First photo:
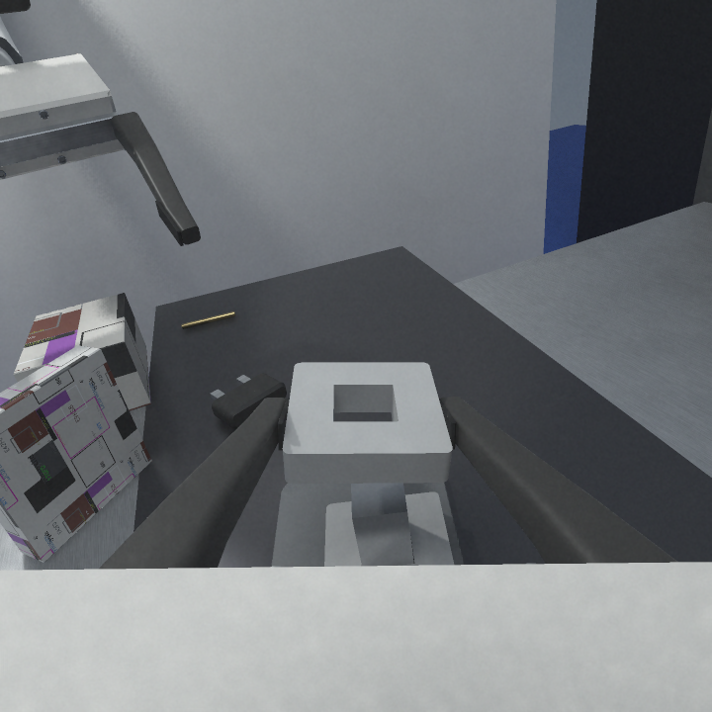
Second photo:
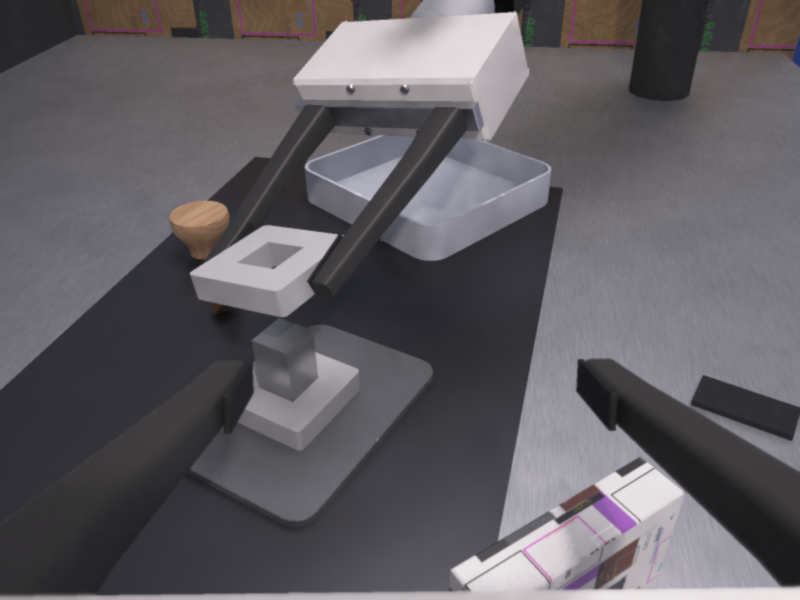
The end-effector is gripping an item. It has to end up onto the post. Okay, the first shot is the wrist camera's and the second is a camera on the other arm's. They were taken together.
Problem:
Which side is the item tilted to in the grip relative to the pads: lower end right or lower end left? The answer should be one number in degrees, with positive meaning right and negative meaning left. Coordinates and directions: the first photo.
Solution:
0
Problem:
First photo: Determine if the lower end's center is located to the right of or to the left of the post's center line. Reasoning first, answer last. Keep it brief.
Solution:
Lower end at x=363, y=430, post at x=377, y=494
Gap along the axis ≈ 32.8 mm
Pushed straight on, it lands at x=374, y=494
Its miss has a component of 3.3 px left
Scale that way ≈ 2.51 px/mm
Offset = 3.3 / 2.51 = 1.3 mm
=> Left
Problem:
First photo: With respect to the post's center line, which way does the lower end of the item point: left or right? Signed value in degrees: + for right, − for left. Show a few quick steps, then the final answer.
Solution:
Lower end at x=363, y=430
10 mm back along its center line: x=364, y=408
If it were straight, that would be at x=360, y=408
The difference has a component of 4.3 px right
At about 2.82 px/mm, that's 4.3 / 2.82 = 1.5 mm
Its rear end leans asin(1.5 / 10) = 9° that way, so its lower end points left
=> -9
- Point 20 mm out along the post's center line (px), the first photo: x=371, y=456
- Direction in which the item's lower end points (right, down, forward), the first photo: [-0.01, 0.86, 0.52]
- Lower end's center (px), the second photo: x=277, y=279
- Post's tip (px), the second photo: x=282, y=335
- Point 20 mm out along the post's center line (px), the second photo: x=278, y=301
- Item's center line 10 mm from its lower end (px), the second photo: x=272, y=260
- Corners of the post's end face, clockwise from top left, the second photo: x=251, y=340, x=279, y=317, x=313, y=330, x=286, y=354
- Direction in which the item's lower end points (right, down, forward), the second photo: [0.14, 0.86, 0.50]
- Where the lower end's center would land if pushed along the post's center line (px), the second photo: x=284, y=336
